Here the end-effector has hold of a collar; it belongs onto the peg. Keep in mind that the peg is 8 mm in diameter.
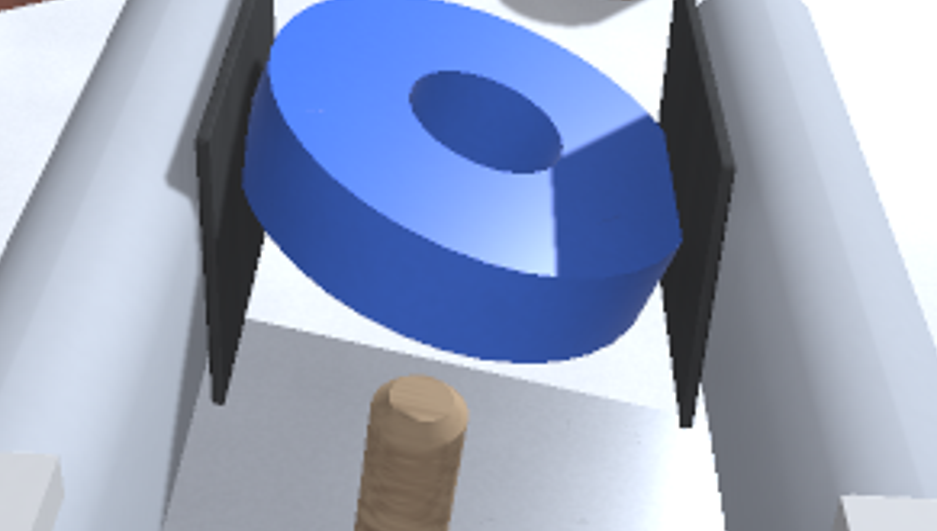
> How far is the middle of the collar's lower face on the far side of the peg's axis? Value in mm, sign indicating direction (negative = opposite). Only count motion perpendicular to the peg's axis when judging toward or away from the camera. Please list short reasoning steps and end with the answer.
Bottom at (447, 204), peg at (421, 398)
Gap along the axis ≈ 16.8 mm
Pushed straight on, it lands at (422, 368)
Its miss has a component of 29.2 px to the far side
Scale that way ≈ 8.69 px/mm
Offset = 29.2 / 8.69 = 3.4 mm
So: 3.4
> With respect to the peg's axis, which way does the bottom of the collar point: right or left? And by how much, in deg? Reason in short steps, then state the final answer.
Bottom at (447, 204)
10 mm back along its center line: (495, 101)
If it were straight, that would be at (464, 94)
The difference has a component of 31.7 px right
At about 13.74 px/mm, that's 31.7 / 13.74 = 2.3 mm
Its tail end leans asin(2.3 / 10) = 13° that way, so its bottom points left
So: left, 13°
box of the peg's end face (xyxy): [389, 375, 453, 421]
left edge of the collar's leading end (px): (242, 130)
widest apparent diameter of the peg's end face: 65 px
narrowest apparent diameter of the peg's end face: 46 px
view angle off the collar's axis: 56°
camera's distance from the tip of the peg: 11.8 cm
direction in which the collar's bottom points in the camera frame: [-0.36, 0.81, 0.47]
